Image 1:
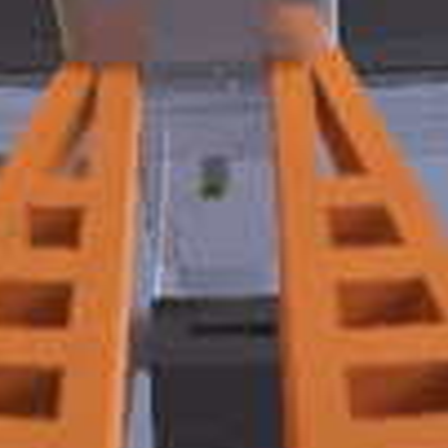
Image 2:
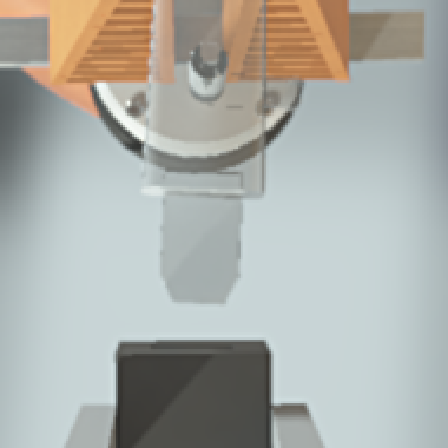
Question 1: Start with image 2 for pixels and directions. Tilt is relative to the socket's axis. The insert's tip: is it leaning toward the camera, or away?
toward
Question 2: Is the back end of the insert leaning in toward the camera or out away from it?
away
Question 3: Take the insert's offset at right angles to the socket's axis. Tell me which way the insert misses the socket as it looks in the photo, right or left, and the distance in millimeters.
Right, 0.8 millimeters
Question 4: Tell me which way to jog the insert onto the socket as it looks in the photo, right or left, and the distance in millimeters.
Left, 0.8 millimeters
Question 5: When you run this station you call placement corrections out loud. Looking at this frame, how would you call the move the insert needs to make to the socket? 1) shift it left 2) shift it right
1
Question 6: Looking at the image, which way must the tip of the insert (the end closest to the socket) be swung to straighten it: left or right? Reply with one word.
right
